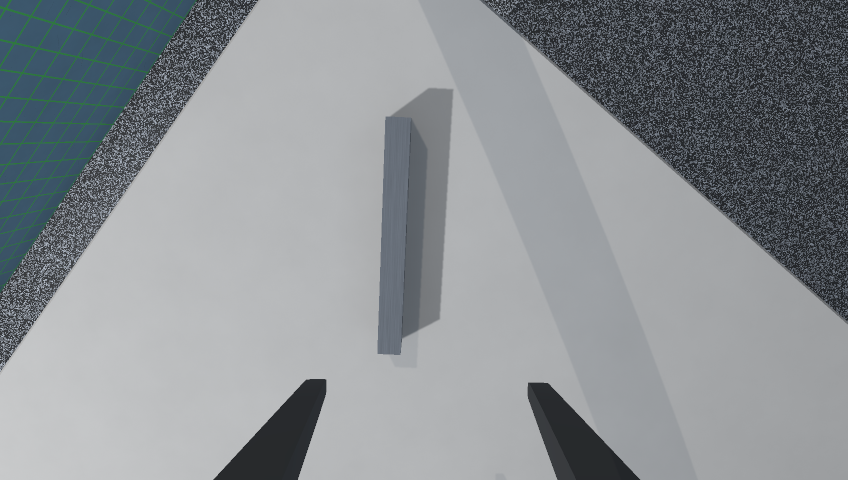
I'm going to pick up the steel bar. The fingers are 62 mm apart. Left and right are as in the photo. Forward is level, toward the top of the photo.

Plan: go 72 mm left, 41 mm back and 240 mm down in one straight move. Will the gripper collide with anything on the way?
Yes.
